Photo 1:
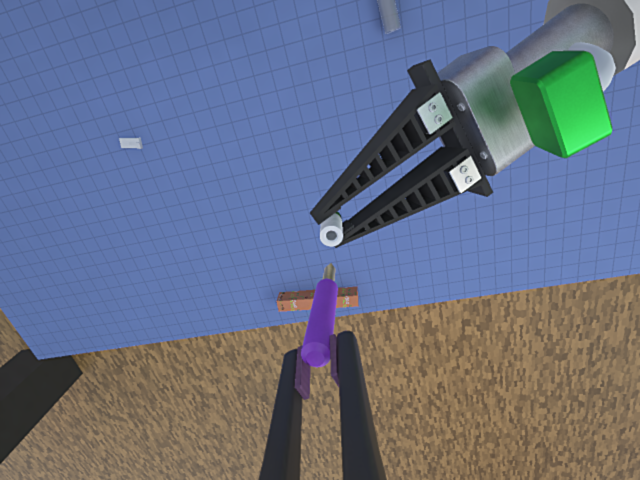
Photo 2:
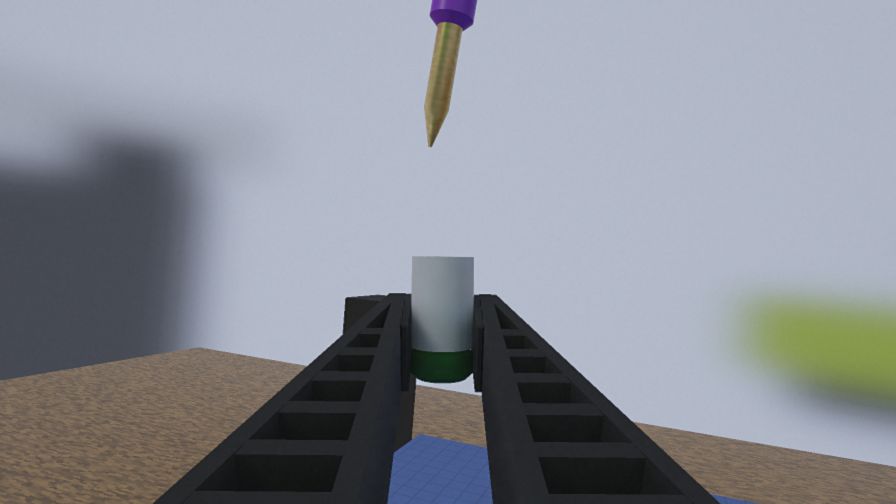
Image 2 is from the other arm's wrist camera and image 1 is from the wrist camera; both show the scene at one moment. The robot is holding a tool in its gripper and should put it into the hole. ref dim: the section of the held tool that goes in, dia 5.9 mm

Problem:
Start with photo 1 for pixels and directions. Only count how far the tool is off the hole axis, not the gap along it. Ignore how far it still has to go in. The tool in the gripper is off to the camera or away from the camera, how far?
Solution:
Away from the camera, 4.1 mm.

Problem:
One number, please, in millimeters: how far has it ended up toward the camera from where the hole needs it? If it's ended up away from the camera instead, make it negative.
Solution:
-4.1 mm

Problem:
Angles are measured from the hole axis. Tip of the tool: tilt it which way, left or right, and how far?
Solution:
4° to the left

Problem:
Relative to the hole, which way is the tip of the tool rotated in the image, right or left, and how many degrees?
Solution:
Right, 4 degrees

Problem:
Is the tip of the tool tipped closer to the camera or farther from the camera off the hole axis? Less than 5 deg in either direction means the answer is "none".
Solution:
Farther

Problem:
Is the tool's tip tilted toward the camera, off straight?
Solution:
No.

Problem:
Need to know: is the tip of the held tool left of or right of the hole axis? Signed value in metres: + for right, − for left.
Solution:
-0.0002

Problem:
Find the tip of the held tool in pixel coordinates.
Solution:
[331, 263]

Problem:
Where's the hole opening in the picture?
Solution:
[331, 236]

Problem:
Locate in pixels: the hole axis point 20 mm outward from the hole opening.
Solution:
[331, 252]

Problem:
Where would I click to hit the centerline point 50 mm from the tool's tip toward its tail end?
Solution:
[323, 310]

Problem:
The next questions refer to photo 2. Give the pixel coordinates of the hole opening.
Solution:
[443, 256]

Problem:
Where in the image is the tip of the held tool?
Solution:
[430, 146]

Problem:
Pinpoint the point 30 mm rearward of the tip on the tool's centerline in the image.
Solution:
[451, 18]

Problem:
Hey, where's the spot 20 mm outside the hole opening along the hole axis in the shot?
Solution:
[444, 168]

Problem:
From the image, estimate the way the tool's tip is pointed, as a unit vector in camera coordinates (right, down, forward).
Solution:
[-0.17, 0.99, 0.03]

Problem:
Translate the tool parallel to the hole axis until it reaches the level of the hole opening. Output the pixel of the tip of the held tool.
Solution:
[428, 256]

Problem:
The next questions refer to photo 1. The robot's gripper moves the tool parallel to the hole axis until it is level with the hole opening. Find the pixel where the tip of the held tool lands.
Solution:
[331, 242]

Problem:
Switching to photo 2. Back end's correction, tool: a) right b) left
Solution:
b

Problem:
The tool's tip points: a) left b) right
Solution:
a
